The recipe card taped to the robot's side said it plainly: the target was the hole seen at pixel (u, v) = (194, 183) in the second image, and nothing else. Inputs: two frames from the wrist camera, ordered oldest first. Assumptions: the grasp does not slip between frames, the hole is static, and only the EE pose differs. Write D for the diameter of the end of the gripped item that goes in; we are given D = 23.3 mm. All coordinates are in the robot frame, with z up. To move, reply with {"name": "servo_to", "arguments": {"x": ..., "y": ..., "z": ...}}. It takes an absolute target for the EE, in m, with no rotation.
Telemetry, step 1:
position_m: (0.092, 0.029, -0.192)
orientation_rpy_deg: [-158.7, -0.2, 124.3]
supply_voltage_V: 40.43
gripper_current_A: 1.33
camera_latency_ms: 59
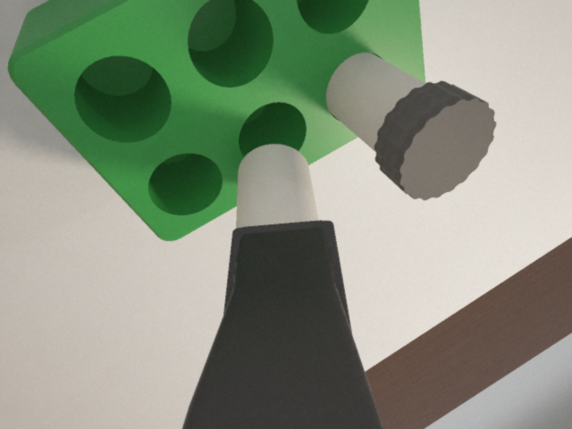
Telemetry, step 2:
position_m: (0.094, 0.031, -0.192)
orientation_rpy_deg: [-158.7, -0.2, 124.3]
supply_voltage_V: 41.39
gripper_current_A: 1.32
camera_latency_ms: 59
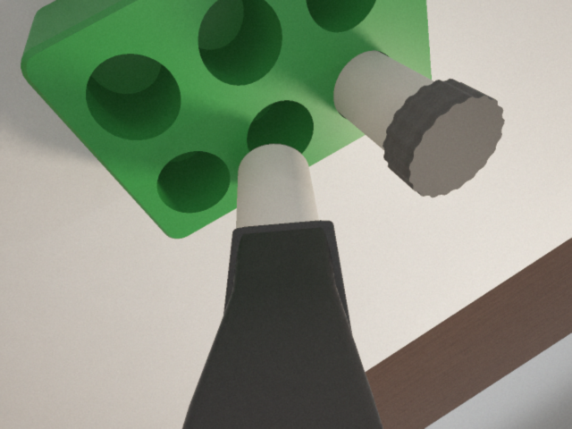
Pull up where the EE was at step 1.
(0.092, 0.029, -0.192)
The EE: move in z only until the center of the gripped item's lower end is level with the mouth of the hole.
{"name": "servo_to", "arguments": {"x": 0.094, "y": 0.031, "z": -0.200}}
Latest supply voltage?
41.39 V
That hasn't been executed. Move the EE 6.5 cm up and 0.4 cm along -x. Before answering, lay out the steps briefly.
Now at (0.094, 0.031, -0.192)
Move by (-0.004, 0.000, 0.065)
x: 0.094 - 0.004 = 0.090
y: 0.031 + 0.000 = 0.031
z: -0.192 + 0.065 = -0.127
So: {"name": "servo_to", "arguments": {"x": 0.090, "y": 0.031, "z": -0.127}}
